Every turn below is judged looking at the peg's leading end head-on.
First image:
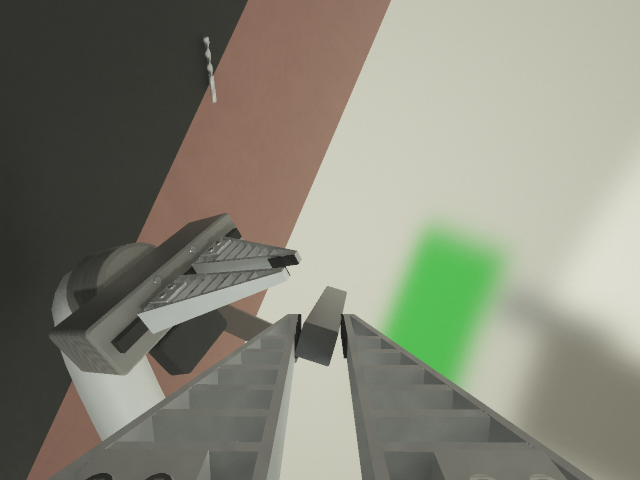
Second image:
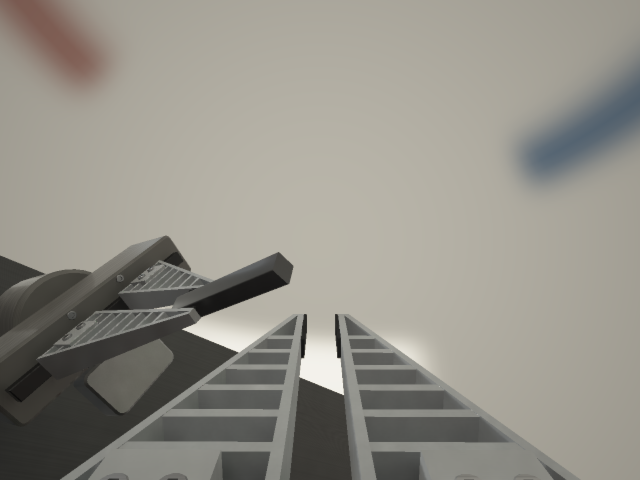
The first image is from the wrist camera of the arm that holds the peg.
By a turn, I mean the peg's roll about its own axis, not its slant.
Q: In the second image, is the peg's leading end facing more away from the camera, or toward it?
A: Toward

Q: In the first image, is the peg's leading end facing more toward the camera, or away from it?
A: Away

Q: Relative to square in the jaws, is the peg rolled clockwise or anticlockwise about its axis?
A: Anticlockwise
